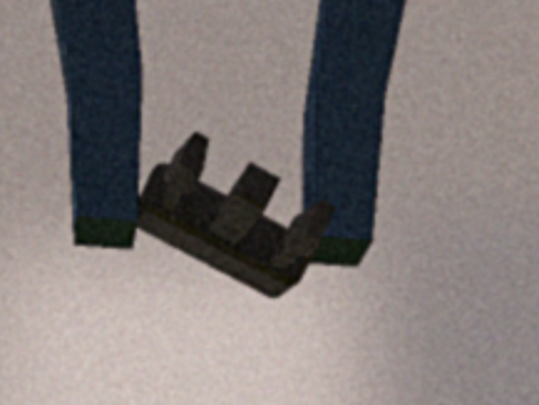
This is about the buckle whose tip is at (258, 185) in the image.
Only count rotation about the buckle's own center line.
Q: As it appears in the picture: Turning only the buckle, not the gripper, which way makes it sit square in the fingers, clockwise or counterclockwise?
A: Counterclockwise
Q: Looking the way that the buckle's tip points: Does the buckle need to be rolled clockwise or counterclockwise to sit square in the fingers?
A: Clockwise
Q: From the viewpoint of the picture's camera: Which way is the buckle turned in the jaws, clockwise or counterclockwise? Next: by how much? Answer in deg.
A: Clockwise, 23.0°
